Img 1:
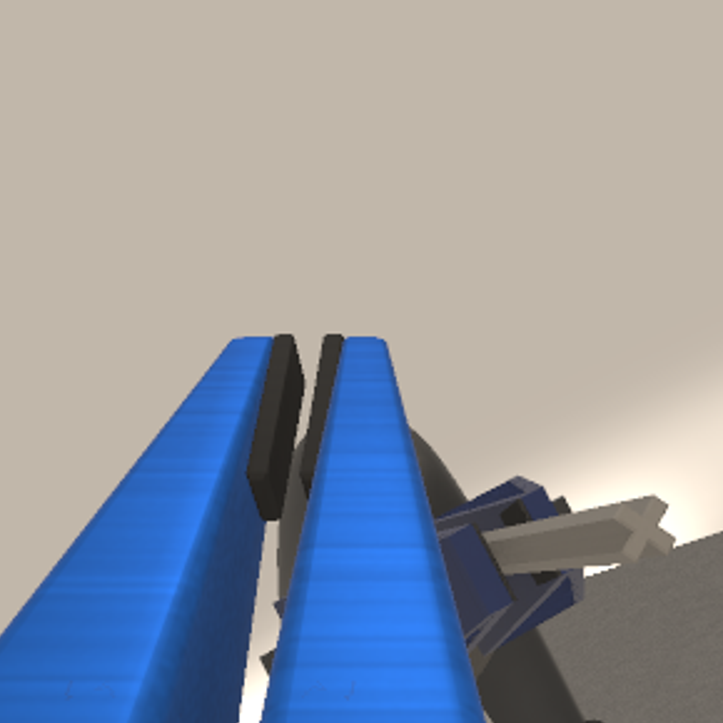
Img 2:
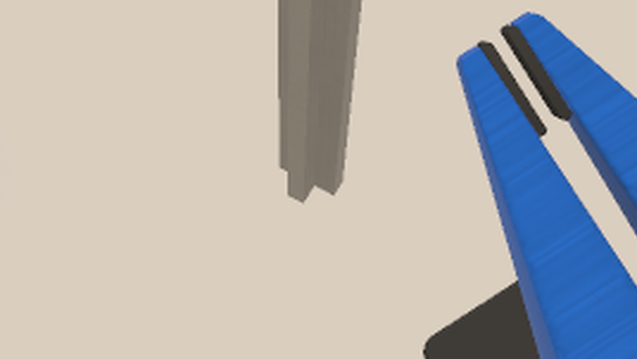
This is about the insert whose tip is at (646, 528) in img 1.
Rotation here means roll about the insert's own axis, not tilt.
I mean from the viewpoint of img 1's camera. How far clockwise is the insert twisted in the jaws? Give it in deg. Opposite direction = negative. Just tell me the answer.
-30

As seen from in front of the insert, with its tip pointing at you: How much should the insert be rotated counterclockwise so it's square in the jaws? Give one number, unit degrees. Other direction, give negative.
-30

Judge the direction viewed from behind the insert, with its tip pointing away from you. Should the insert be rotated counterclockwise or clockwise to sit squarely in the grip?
Counterclockwise

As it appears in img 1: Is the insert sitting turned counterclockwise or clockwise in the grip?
Counterclockwise

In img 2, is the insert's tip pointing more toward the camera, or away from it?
Away
